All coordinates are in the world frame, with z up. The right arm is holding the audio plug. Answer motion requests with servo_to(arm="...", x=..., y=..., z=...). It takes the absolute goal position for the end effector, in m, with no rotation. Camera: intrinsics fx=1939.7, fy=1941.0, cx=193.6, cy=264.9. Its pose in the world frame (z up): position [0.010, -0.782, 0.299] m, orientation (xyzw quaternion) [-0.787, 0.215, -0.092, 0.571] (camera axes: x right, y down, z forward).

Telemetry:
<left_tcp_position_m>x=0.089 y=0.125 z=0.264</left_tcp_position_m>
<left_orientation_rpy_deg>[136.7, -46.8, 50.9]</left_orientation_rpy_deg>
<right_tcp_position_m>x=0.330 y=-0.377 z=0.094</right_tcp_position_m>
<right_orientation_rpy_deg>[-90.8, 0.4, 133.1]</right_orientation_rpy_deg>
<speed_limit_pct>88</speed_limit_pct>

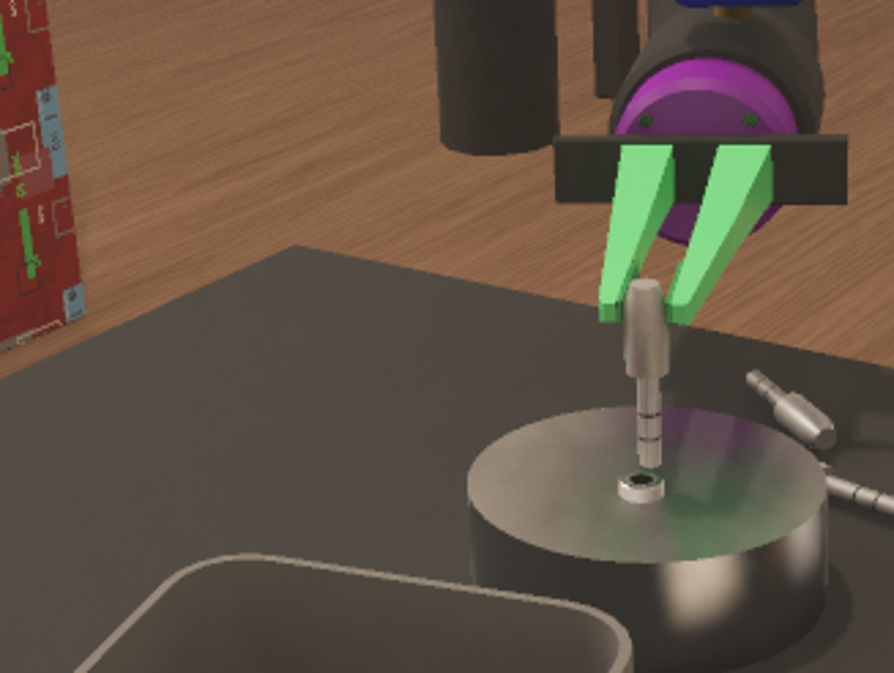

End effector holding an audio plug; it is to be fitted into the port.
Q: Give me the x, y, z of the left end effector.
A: x=0.089 y=0.125 z=0.264

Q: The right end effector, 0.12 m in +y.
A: servo_to(arm="right", x=0.330, y=-0.257, z=0.094)
